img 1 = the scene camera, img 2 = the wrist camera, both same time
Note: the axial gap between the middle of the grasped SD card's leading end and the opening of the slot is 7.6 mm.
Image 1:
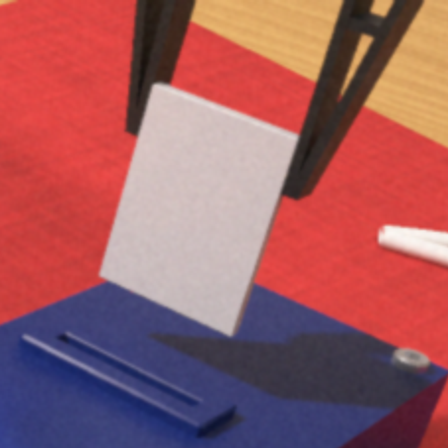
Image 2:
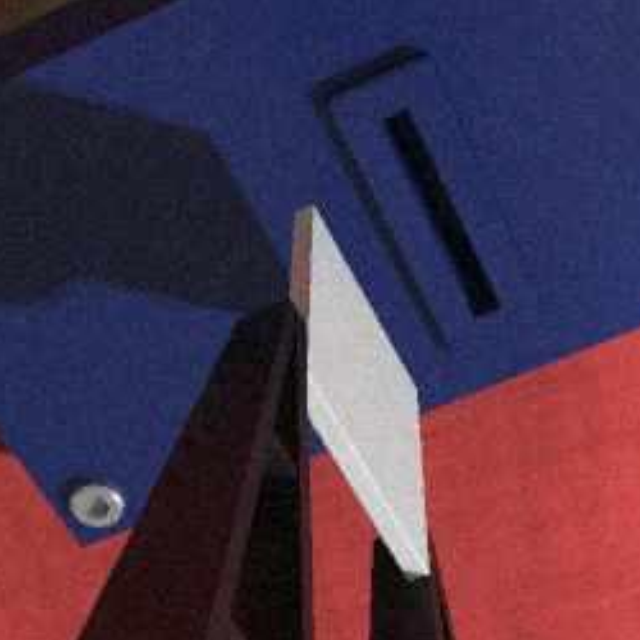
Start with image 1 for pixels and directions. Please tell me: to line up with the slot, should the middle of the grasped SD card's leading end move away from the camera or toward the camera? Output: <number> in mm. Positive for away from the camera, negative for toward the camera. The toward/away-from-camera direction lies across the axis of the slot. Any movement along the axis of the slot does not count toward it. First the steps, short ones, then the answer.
Image 1: leading end at [166, 304], slot at [127, 368]
Image 2: leading end at [358, 303], slot at [441, 219]
Let g be the gap along the axis, d the offset away from image 1's camera, and s the offset to the right in image 1
s ≈ 2.8 mm
In image 1 it looks 11.2 mm out along the axis: 0.91 g + 0.42 d = 11.2
In image 2 it looks -9.5 mm across the axis (right is positive): -0.74 d - 0.67 s = -9.5
Solving: g = 7.6 mm, d = 10.3 mm
Final answer: -10.3
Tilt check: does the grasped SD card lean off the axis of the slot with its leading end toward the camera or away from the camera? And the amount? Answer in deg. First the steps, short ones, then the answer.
If it were straight, the grasped SD card would be seen about 68° from end-on
It's seen about 68° from end-on
Its back end leans 68 - 68 = 0°
Final answer: 0°
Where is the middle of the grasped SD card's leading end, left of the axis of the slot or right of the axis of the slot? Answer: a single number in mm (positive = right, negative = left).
2.8
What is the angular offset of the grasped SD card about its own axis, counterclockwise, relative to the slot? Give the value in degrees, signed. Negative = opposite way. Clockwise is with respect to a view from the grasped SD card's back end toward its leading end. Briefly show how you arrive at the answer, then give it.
Across its leading end, its midline runs from [102, 275] to [233, 335]
Matched to the slot, that would run from [103, 275] to [232, 336]
So it's rolled about 1° counterclockwise
Final answer: 1
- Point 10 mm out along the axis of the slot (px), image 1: [145, 310]
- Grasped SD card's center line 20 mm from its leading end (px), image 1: [203, 186]
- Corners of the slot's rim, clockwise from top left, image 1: [56, 337], [66, 332], [201, 400], [191, 405]
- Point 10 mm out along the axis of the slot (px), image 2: [446, 263]
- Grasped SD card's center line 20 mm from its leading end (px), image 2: [359, 408]
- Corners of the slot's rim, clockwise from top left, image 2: [378, 122], [406, 110], [500, 308], [474, 318]
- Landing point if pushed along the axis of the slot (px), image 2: [357, 269]
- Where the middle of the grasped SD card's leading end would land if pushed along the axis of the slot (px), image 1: [153, 347]
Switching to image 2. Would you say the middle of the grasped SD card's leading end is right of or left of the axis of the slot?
Left
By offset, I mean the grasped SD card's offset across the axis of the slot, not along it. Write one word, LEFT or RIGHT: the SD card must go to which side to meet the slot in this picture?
RIGHT
